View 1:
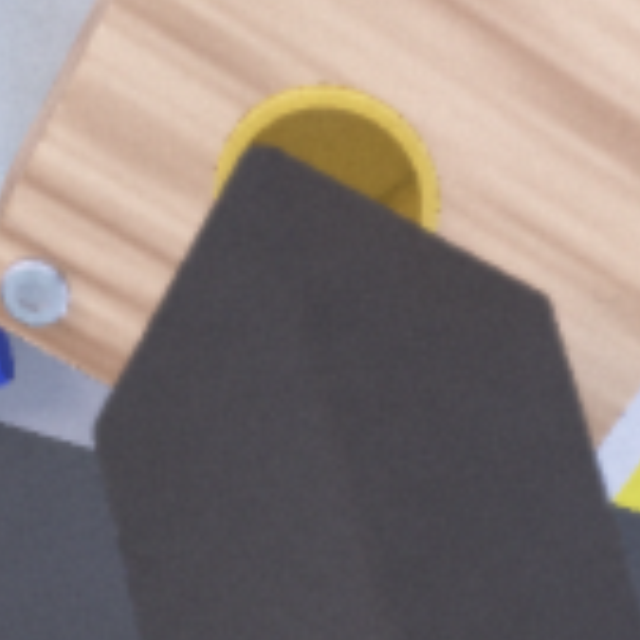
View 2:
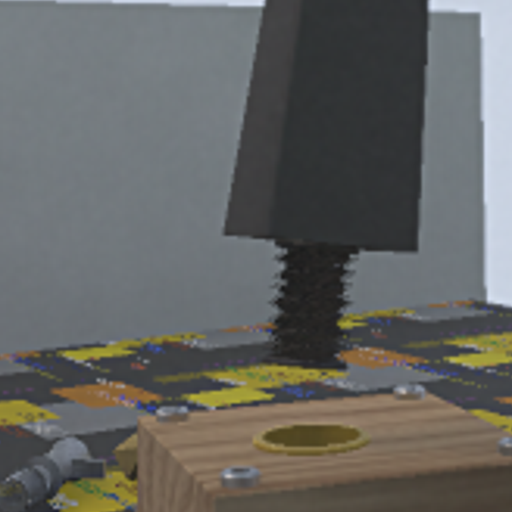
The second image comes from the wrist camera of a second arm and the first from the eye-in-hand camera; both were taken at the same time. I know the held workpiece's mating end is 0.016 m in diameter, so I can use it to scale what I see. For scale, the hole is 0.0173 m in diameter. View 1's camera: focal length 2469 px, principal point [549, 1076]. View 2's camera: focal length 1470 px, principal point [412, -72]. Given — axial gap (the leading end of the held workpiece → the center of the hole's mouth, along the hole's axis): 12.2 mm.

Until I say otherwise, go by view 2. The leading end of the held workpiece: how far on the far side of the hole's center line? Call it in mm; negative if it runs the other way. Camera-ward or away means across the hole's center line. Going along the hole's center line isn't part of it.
-2
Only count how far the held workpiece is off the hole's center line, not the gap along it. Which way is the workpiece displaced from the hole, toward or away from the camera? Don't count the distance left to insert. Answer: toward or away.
toward
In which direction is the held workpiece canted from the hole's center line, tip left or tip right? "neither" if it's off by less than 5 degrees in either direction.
left
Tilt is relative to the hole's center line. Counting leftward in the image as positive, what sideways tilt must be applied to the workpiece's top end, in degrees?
7.0°
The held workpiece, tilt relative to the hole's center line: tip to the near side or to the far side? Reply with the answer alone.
near side
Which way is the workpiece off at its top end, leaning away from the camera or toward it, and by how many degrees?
Away from the camera, 6.9°
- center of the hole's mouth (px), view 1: [327, 202]
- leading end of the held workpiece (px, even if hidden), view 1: [293, 260]
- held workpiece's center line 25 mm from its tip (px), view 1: [329, 395]
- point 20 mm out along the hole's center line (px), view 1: [315, 297]
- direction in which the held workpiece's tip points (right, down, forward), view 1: [-0.19, -0.67, 0.72]
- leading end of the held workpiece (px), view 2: [303, 366]
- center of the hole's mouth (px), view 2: [311, 435]
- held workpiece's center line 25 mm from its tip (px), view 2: [320, 221]
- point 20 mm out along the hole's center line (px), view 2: [311, 318]
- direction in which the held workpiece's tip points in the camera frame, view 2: [-0.10, 0.97, -0.24]
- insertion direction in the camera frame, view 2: [0.01, 0.99, -0.11]
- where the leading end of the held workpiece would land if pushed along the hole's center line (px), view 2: [304, 438]
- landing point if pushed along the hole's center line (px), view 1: [301, 204]
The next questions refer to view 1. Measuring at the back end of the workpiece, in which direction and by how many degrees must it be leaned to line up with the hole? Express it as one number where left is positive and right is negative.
+9.8°
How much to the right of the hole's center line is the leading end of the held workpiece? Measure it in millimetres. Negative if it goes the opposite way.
-2
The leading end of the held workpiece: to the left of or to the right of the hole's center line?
left
